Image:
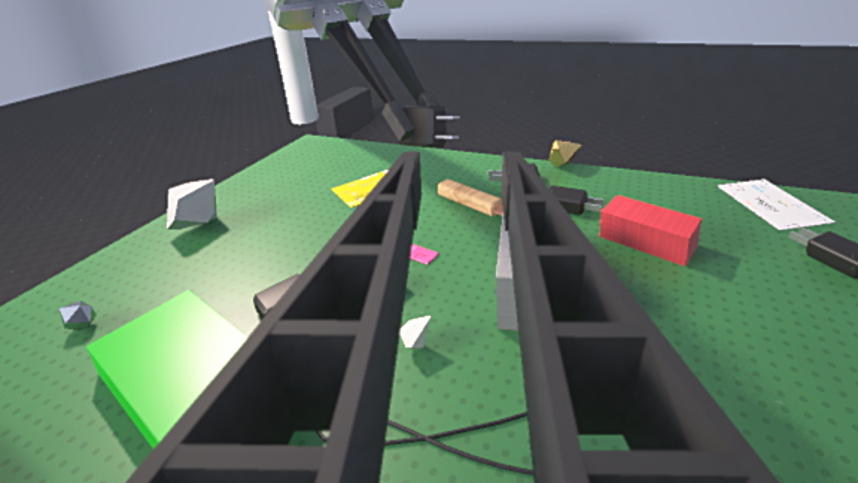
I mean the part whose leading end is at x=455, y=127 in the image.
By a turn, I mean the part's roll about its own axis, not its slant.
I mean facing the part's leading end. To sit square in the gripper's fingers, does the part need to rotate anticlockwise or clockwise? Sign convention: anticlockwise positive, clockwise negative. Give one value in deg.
17

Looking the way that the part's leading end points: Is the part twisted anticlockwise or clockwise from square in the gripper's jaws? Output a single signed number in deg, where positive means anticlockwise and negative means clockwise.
17

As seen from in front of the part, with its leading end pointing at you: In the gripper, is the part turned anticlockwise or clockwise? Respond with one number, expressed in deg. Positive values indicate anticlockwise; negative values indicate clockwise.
-17

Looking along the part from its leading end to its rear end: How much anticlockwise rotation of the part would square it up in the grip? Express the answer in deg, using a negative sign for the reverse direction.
17
